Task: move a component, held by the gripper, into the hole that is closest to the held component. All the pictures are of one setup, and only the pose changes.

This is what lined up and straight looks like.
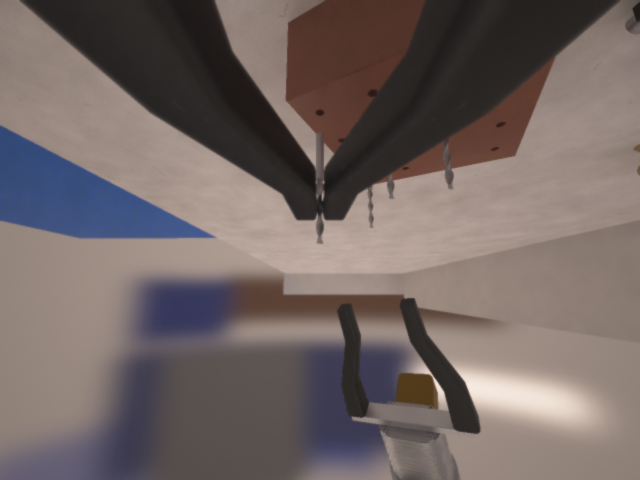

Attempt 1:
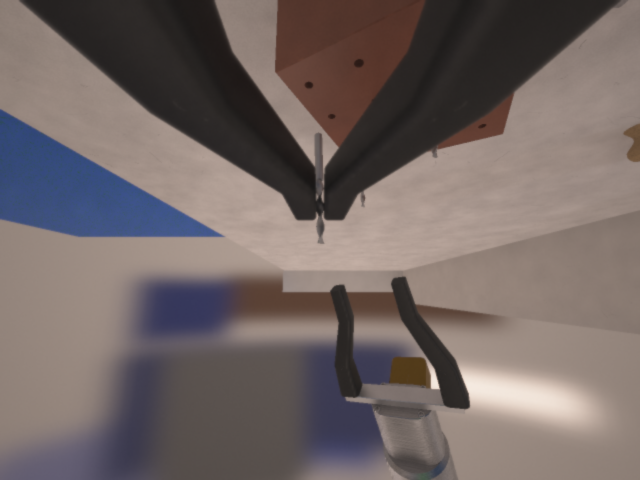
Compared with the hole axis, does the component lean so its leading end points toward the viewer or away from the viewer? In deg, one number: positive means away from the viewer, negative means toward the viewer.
1

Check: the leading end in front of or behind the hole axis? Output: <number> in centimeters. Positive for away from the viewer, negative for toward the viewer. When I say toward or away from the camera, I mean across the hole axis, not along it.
0.0

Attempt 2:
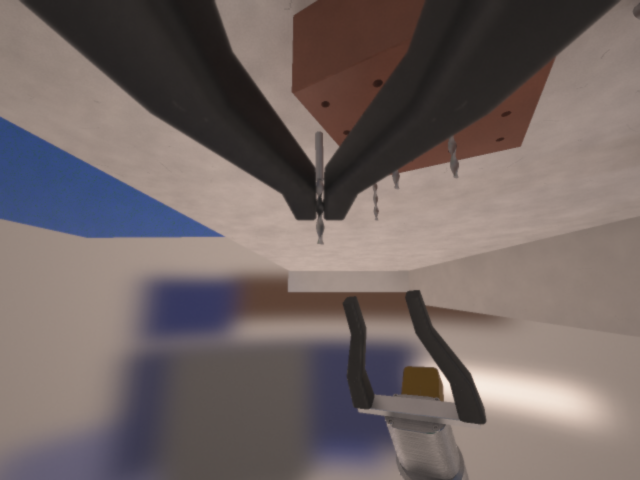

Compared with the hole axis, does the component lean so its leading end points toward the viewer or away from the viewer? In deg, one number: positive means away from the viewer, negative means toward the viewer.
-1

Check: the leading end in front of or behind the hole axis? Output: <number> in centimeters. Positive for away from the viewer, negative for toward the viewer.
-0.2
